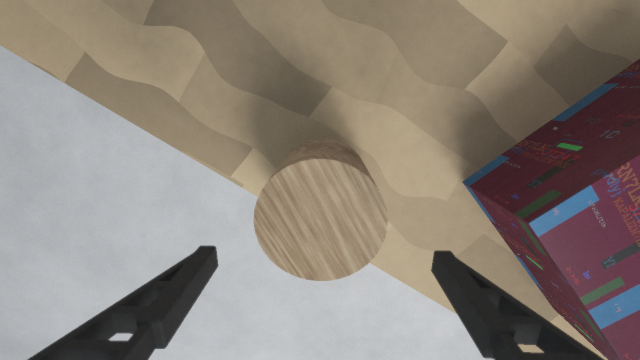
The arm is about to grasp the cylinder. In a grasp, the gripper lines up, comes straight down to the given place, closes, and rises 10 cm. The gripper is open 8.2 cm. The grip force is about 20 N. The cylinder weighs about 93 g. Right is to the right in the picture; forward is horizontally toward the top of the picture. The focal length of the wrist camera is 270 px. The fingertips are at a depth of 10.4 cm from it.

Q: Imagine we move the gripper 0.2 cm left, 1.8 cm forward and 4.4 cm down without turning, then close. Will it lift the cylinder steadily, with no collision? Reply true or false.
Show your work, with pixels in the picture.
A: Open fingertips: [242, 178] and [400, 180]
Their height above the table: 3.1 cm
Way in: clear.
The fingers overlap it by 2.7 cm from their tips.
Width at the pads: 5.5 cm
Once gripped, the pads press on it about 15° from head-on.
Weight: about 93 g
Center of mass: [321, 199], 1.2 cm horizontally from the middle of where it's gripped
The pads can hold that.
Answer: true
